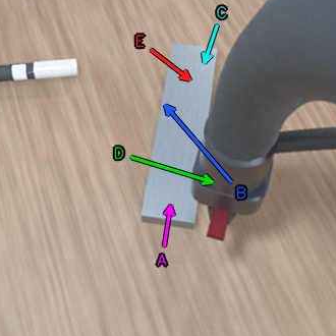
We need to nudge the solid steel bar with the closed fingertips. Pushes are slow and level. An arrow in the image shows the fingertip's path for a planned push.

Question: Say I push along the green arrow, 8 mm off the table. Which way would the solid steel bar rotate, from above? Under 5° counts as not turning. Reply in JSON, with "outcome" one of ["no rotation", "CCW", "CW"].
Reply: {"outcome": "CCW"}

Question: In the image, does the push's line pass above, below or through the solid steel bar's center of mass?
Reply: Below it

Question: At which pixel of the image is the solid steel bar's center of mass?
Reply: [182, 128]

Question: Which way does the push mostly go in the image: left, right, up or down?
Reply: right
